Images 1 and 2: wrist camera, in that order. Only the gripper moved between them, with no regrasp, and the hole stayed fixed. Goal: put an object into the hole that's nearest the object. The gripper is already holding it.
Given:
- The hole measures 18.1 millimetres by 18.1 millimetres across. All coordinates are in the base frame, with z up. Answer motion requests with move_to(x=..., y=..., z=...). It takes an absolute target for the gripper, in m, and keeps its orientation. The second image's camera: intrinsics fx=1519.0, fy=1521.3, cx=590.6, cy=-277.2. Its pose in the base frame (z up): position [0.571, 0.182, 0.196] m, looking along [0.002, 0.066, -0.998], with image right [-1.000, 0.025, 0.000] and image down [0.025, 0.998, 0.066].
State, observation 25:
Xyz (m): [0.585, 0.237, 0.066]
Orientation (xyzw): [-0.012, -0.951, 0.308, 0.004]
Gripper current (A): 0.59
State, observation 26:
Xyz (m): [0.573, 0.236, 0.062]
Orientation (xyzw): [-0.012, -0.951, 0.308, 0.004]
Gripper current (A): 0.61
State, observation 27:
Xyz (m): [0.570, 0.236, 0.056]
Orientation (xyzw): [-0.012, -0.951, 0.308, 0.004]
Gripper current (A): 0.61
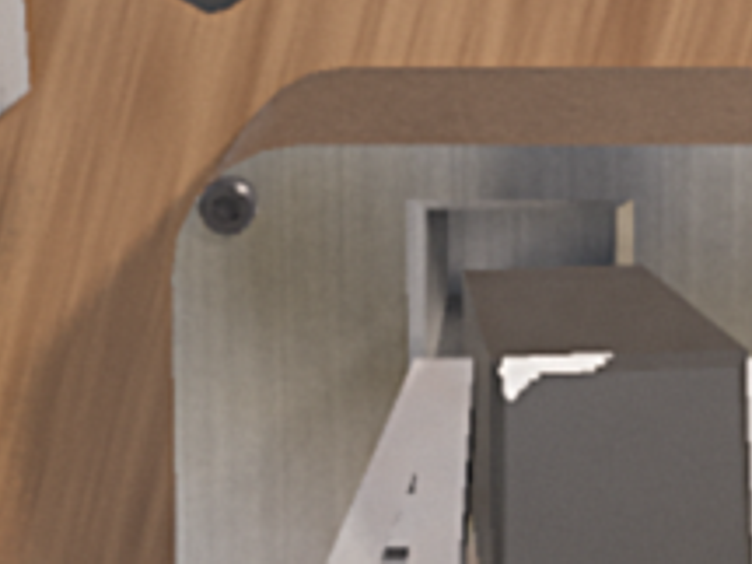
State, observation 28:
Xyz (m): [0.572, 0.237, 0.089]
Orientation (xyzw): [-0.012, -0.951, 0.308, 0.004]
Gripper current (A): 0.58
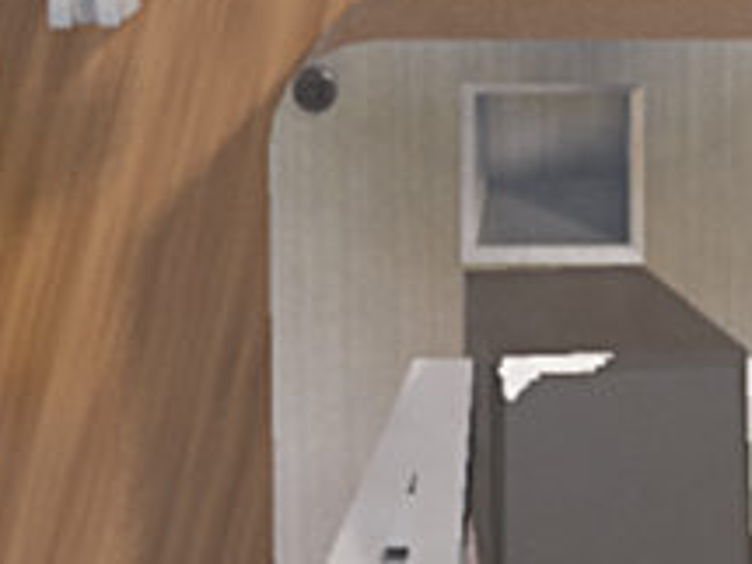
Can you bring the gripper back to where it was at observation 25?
move_to(x=0.585, y=0.237, z=0.066)

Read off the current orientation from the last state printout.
[-0.012, -0.951, 0.308, 0.004]

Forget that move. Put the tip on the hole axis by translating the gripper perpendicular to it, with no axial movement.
move_to(x=0.573, y=0.236, z=0.089)

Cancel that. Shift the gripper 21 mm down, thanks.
move_to(x=0.572, y=0.237, z=0.068)
